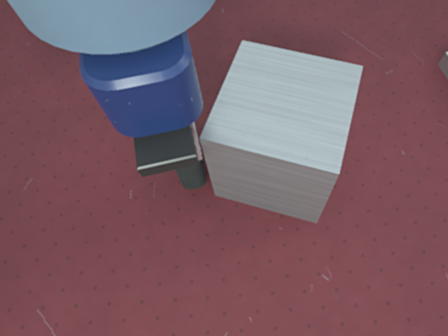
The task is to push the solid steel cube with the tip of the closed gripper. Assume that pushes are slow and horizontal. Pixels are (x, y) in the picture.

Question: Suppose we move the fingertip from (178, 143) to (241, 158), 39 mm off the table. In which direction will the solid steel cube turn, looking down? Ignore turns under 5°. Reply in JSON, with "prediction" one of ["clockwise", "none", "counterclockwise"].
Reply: {"prediction": "counterclockwise"}
